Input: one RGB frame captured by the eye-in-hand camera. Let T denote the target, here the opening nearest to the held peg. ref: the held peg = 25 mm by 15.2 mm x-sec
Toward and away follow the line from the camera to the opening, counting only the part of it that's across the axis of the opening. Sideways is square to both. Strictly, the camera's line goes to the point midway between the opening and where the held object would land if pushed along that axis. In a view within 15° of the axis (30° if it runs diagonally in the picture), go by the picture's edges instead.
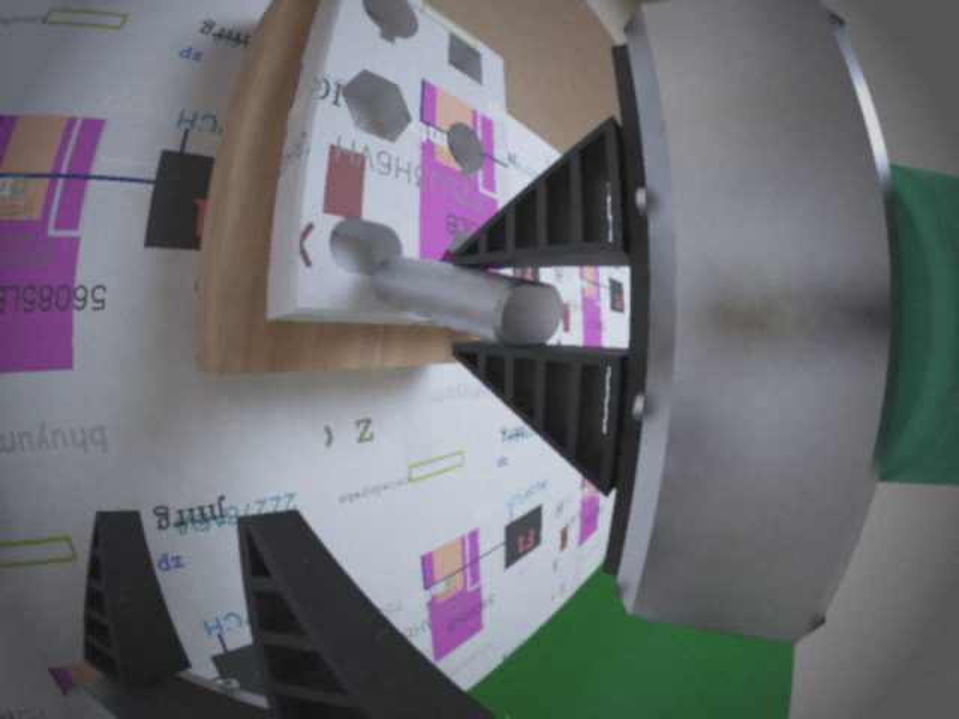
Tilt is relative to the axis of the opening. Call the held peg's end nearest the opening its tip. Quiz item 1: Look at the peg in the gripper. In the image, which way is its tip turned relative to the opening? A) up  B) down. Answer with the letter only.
A
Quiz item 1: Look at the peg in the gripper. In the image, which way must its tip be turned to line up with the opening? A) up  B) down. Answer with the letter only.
B
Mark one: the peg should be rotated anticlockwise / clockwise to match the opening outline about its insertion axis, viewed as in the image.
clockwise
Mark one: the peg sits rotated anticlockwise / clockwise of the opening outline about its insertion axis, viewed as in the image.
anticlockwise
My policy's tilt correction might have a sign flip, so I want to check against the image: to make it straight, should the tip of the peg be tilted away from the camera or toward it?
The tip should be tilted toward the camera.
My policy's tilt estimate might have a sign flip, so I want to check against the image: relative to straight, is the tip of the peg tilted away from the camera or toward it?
The tip is tilted away from the camera.
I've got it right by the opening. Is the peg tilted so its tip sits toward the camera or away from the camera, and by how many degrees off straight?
Tip away from the camera, 9.8°
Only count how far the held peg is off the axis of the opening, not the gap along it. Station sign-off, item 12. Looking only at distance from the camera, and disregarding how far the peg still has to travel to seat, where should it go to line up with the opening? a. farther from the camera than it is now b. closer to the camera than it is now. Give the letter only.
b
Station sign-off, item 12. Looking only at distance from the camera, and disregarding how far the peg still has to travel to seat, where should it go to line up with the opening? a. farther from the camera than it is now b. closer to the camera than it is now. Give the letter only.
b
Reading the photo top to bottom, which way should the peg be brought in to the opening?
Toward the top
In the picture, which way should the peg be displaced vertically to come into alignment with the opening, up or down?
Up
